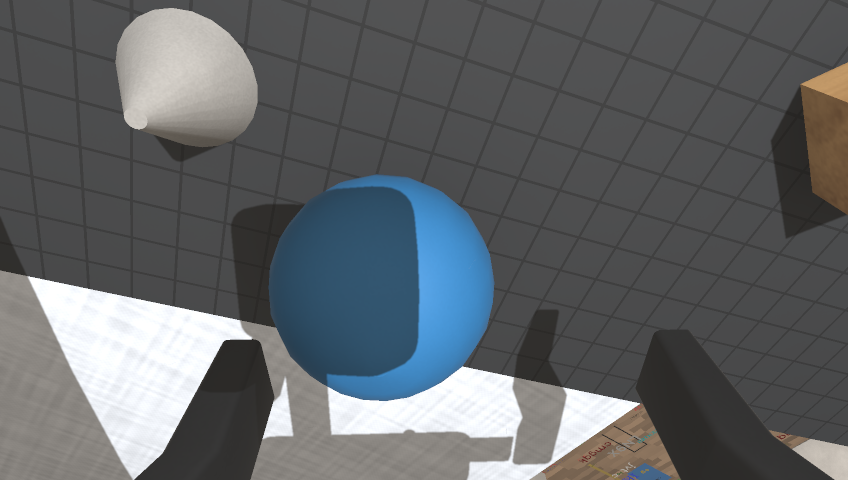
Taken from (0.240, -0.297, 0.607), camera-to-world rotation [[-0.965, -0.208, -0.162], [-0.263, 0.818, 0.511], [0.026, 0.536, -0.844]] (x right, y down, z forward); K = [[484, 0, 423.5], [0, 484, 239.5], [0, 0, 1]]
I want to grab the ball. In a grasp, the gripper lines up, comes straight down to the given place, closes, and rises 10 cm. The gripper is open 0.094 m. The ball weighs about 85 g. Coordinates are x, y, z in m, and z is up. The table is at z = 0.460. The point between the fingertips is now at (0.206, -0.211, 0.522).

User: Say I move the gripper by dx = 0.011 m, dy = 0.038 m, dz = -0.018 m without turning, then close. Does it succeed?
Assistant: No.
